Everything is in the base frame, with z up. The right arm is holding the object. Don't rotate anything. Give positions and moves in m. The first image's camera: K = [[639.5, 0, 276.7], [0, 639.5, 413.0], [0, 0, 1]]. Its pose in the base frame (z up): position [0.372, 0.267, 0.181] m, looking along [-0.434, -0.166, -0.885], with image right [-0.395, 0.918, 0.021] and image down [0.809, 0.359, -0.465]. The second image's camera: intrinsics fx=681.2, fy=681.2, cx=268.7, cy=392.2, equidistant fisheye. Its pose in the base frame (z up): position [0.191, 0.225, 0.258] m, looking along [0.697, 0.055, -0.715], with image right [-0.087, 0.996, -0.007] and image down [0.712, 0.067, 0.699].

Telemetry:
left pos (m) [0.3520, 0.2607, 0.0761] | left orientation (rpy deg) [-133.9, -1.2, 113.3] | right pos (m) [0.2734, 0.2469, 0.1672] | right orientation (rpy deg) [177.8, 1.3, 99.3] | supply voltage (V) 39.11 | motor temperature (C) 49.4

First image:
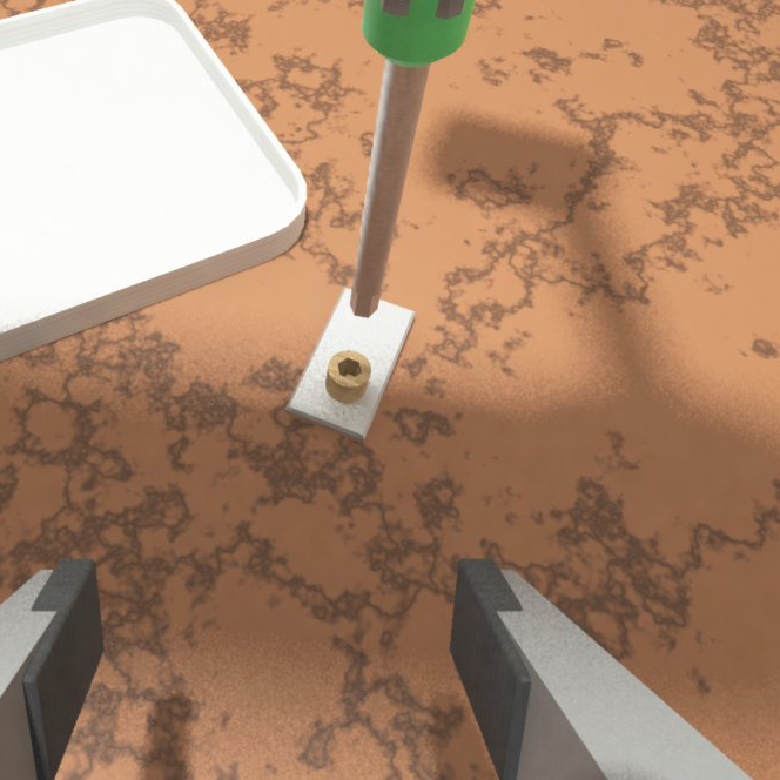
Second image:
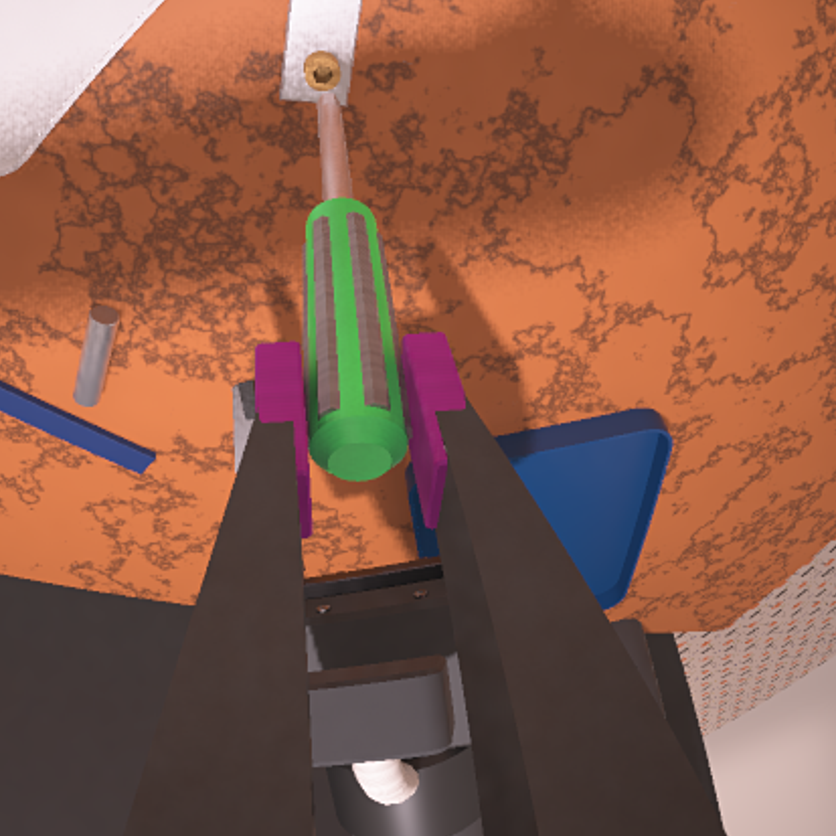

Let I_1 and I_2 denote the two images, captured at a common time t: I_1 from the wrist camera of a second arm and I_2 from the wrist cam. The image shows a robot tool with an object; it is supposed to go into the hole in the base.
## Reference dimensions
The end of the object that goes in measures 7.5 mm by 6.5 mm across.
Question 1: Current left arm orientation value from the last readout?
[-133.9, -1.2, 113.3]
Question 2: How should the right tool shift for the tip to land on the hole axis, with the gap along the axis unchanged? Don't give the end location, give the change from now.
[0.0001, 0.0001, 0.0000]
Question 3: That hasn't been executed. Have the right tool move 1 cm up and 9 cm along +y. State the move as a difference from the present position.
[0.0000, 0.0900, 0.0100]
